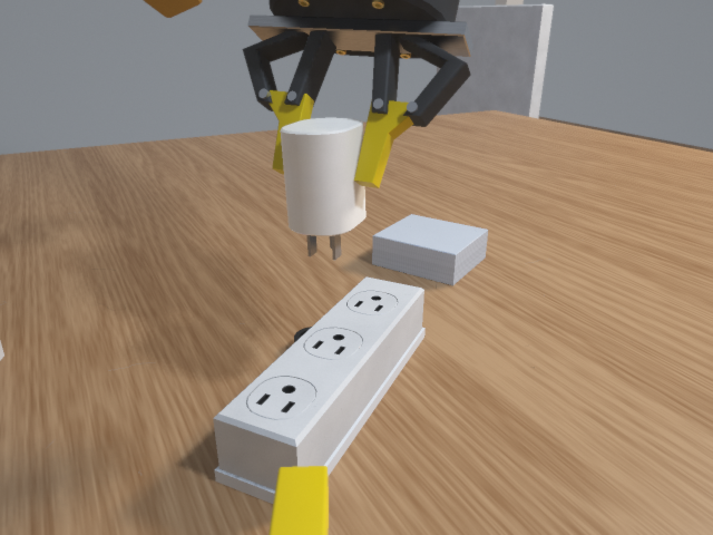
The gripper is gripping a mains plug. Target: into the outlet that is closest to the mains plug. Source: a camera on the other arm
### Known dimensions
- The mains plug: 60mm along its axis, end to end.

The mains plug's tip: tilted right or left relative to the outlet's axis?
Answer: Right

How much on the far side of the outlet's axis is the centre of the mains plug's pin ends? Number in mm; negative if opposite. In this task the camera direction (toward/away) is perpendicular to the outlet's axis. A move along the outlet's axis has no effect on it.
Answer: -2.8

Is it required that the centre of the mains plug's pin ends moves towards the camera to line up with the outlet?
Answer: No

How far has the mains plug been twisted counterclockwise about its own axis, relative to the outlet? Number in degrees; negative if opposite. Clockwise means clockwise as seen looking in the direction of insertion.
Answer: 2

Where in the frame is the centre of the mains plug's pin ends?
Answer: [329, 252]

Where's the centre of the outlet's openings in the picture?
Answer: [333, 342]

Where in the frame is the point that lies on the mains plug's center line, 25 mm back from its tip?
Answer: [326, 201]

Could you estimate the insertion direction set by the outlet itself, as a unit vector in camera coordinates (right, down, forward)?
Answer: [0.00, 0.91, 0.41]

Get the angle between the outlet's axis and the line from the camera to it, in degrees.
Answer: 58

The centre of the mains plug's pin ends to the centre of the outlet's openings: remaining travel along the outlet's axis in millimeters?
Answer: 51.7 mm

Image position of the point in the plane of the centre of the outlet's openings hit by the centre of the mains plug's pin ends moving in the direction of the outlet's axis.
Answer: [331, 345]

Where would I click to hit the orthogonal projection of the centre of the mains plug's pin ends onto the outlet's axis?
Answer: [332, 250]

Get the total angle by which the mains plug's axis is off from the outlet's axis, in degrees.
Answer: 2
